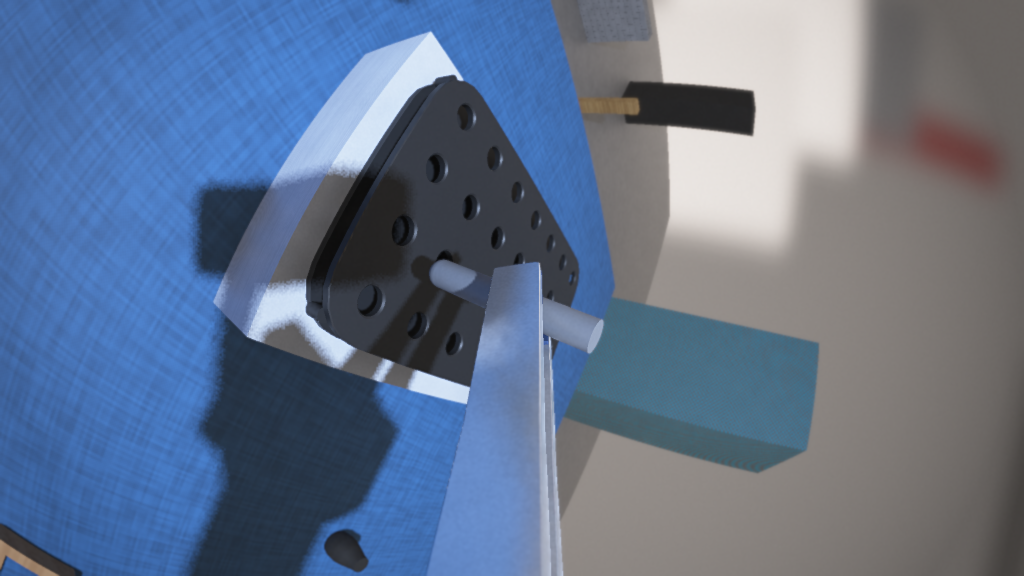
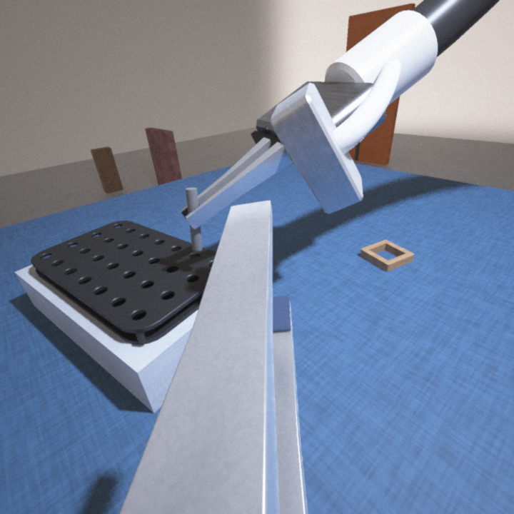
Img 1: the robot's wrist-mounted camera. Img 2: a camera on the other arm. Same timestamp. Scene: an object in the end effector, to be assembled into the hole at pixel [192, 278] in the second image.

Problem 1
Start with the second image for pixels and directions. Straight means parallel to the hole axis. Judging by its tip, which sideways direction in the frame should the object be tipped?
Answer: Right
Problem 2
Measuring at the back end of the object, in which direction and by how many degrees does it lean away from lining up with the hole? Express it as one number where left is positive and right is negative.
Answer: -4°
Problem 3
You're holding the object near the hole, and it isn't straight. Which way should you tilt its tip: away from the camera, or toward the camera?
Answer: away
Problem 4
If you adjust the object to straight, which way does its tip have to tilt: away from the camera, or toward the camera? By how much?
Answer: Away from the camera, 6 degrees
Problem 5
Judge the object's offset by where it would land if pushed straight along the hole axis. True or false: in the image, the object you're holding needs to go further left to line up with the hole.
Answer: True
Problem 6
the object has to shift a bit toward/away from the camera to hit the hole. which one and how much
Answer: toward, 7.0 mm
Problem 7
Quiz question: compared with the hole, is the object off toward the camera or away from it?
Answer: Away from it
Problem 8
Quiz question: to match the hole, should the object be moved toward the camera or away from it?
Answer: Toward it
